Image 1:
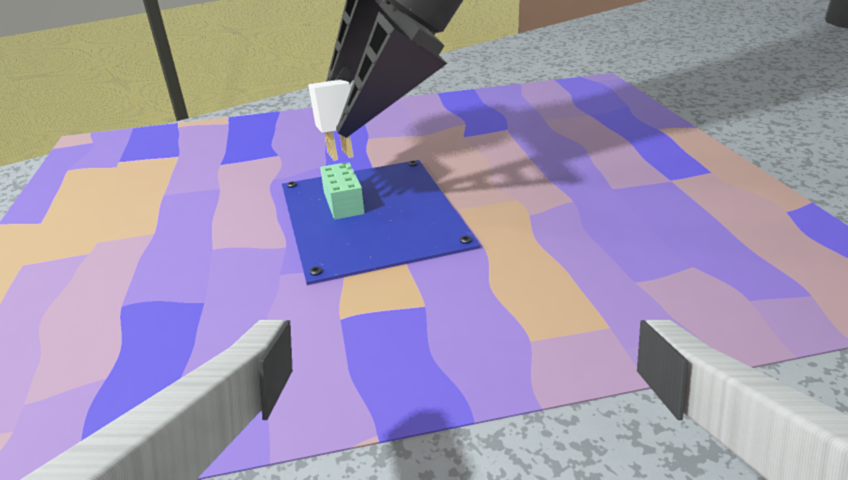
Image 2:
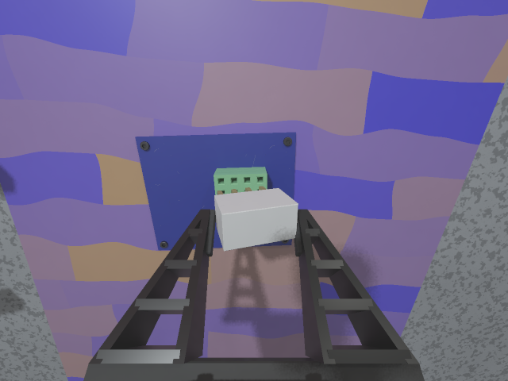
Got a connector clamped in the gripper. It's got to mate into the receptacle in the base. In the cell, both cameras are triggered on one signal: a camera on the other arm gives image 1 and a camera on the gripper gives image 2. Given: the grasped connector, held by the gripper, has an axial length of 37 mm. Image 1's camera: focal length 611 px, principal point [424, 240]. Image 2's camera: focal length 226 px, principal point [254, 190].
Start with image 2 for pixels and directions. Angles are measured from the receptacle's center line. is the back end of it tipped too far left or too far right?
right
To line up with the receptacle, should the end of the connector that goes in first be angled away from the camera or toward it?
toward
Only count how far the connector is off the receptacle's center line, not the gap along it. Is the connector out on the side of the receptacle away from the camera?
Yes
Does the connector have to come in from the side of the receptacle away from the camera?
Yes
